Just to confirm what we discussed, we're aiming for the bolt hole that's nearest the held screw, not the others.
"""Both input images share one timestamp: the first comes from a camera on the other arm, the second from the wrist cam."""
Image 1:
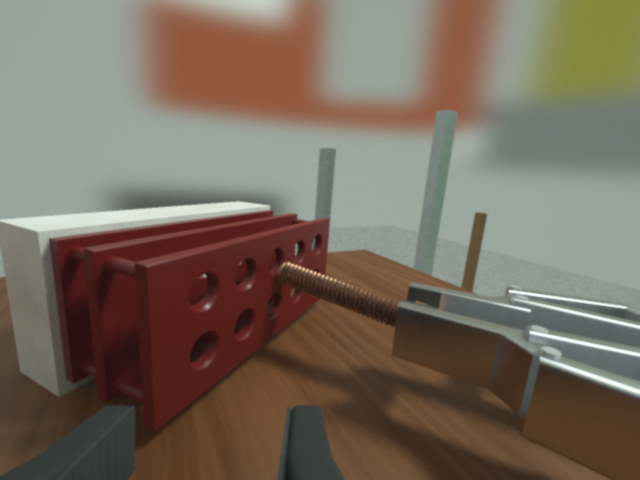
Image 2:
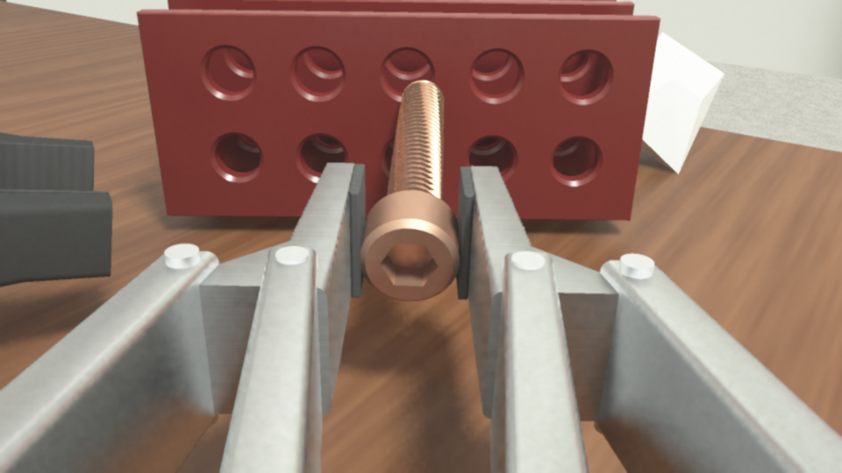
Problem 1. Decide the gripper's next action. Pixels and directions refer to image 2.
Tilt the held screw's tail end 2 degrees right and 7 degrees up in the image, pivoting on its tip. Move the held screw 4.2 mm left and 6.4 mm up in the image. Then push it straight in.

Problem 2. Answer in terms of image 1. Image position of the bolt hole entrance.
(276, 261)

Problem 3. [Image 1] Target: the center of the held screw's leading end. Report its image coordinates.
(283, 271)

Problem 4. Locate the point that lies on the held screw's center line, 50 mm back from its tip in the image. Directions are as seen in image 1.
(371, 306)

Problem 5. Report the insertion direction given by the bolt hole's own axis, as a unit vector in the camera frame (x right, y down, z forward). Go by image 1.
[-0.90, -0.16, 0.40]

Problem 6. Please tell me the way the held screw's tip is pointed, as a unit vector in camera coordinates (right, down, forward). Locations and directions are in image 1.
[-0.87, -0.28, 0.40]

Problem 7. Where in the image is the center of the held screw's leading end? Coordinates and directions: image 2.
(422, 99)

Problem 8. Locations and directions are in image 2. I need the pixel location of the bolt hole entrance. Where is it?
(407, 75)

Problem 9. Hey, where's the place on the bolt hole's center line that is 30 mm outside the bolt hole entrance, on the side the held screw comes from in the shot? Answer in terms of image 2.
(405, 105)

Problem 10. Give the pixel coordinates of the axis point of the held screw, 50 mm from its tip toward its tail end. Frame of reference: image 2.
(415, 187)

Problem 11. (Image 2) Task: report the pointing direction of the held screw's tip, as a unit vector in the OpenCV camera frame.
[0.03, -0.54, 0.84]

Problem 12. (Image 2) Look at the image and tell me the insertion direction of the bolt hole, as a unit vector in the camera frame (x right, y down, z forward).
[0.00, -0.44, 0.90]

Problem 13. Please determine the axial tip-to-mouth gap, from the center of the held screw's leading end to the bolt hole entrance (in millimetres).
1.7 mm

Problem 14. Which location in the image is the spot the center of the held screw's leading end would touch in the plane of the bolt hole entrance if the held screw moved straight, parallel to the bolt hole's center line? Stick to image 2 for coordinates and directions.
(422, 98)

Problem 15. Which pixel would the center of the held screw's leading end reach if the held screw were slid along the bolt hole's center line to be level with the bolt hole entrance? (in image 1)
(280, 271)
